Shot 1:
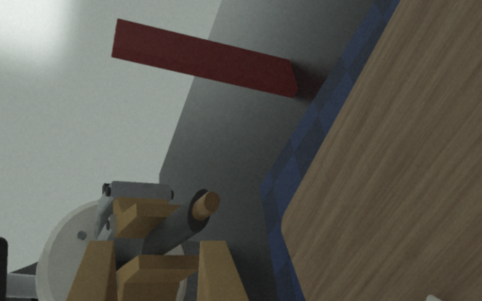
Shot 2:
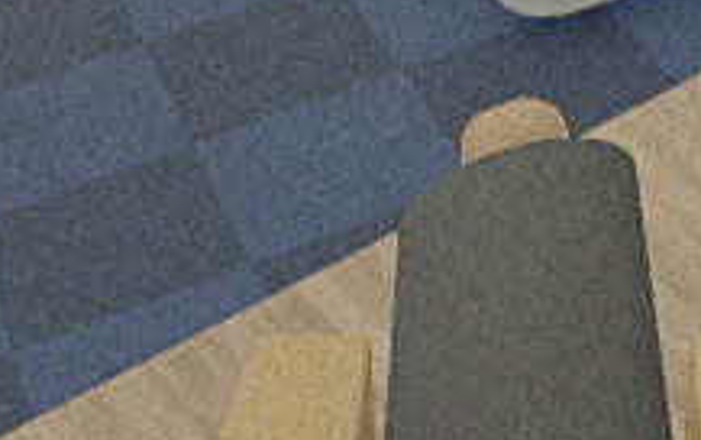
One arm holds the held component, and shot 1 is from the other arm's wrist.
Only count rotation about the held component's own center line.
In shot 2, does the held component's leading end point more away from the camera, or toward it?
away
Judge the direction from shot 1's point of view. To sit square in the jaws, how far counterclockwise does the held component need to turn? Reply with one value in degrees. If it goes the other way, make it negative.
+22
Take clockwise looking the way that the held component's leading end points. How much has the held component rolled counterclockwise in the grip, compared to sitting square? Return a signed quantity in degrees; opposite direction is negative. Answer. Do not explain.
+22
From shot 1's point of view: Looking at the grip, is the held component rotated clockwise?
yes
